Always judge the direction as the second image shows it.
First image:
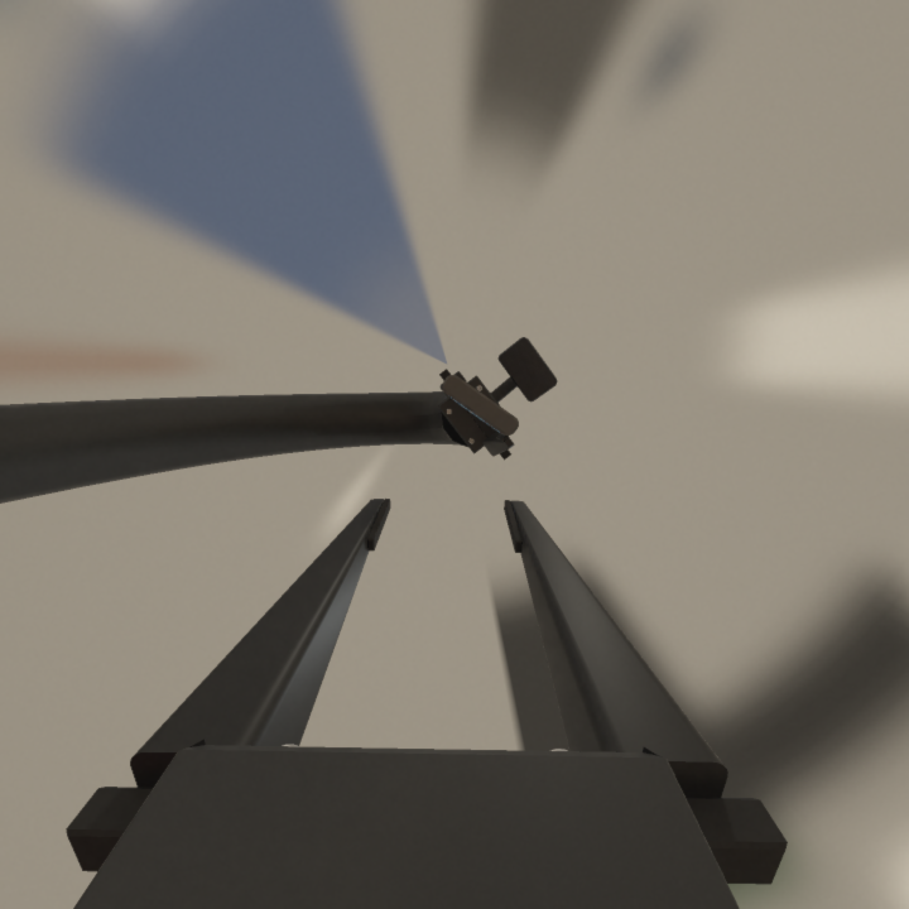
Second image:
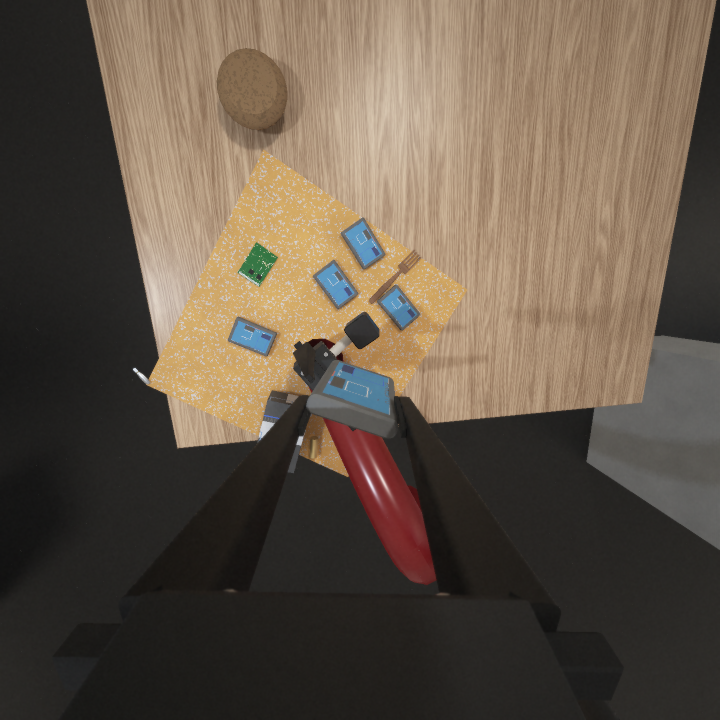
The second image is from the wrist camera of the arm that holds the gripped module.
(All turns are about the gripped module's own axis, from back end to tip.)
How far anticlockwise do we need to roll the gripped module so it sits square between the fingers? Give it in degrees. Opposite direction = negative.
17

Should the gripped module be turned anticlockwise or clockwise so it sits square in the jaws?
Anticlockwise
